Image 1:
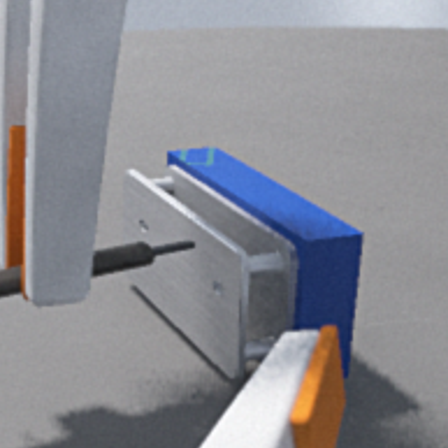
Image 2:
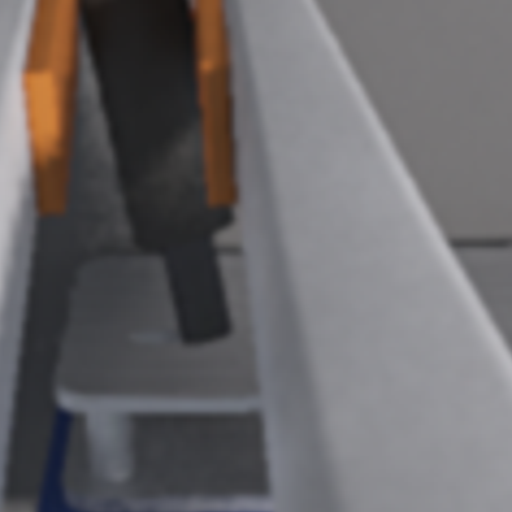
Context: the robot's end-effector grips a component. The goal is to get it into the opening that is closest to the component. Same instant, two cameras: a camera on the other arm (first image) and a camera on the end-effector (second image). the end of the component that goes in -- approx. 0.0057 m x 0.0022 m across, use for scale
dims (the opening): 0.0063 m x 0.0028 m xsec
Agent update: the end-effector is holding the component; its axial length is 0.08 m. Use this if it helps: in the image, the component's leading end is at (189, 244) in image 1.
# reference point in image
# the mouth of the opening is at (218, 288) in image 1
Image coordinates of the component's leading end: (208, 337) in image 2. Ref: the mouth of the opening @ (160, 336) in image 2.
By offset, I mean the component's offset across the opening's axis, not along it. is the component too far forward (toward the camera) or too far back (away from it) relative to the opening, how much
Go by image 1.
too far back, 1.4 mm
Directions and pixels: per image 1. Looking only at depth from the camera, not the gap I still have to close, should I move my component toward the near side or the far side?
Toward the near side.
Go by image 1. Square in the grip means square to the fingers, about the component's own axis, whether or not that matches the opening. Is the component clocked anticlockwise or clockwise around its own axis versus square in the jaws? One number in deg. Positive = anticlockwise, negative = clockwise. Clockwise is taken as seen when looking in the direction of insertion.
11
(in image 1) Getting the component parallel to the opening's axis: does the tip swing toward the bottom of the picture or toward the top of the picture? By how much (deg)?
3 degrees down
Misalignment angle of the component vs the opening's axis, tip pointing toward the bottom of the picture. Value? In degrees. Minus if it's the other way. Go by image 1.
-3
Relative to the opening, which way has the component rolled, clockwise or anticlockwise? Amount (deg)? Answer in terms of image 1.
14 degrees anticlockwise
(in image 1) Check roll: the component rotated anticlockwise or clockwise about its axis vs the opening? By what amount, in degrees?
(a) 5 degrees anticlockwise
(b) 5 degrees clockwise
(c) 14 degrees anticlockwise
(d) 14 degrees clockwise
c
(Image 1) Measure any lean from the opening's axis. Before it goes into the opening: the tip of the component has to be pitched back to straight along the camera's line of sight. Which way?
Toward the lens
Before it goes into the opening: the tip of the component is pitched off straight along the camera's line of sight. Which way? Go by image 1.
Away from the lens
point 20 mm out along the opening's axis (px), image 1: (140, 300)
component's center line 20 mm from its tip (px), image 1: (115, 259)
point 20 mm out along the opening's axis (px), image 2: (149, 175)
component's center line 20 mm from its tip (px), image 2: (170, 167)
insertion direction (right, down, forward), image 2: [0.08, 0.94, 0.33]
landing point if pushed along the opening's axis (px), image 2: (210, 381)
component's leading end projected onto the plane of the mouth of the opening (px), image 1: (209, 241)
